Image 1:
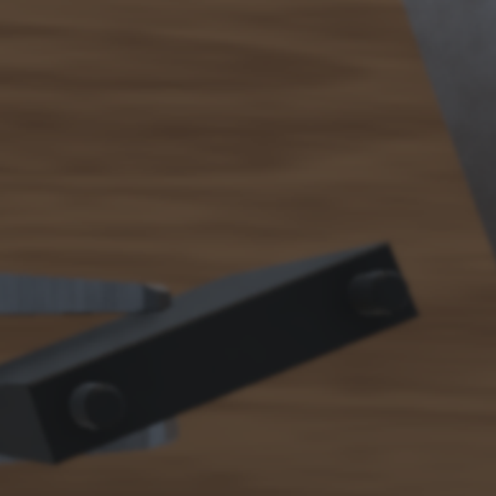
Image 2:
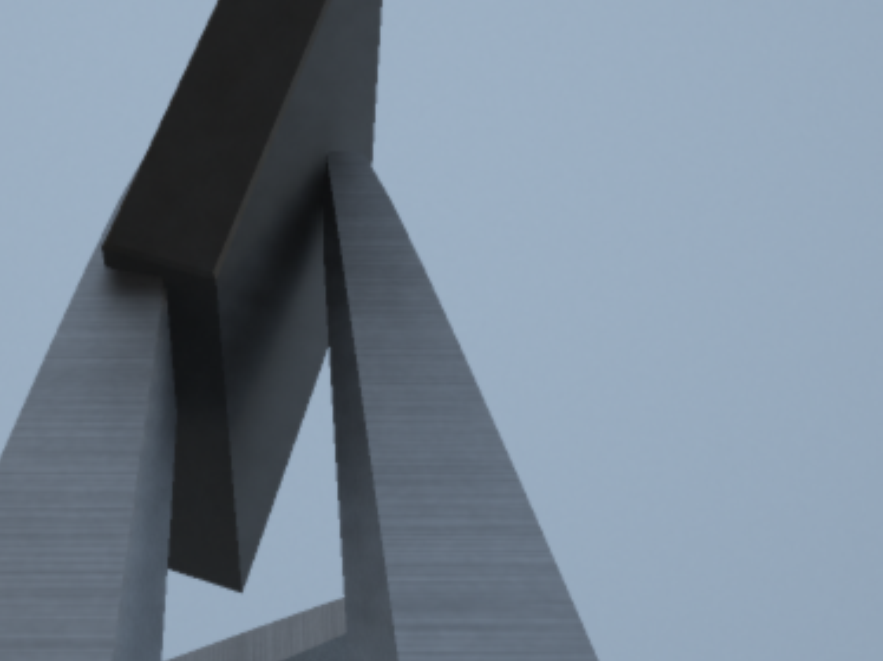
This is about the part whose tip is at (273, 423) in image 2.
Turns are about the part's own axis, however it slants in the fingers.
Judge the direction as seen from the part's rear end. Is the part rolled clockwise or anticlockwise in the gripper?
clockwise
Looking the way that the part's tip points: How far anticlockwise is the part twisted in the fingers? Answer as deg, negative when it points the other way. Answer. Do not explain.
-19
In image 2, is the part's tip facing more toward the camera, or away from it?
away
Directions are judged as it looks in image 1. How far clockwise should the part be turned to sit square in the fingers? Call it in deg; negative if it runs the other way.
19
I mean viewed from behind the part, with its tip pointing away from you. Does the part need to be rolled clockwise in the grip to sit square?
no
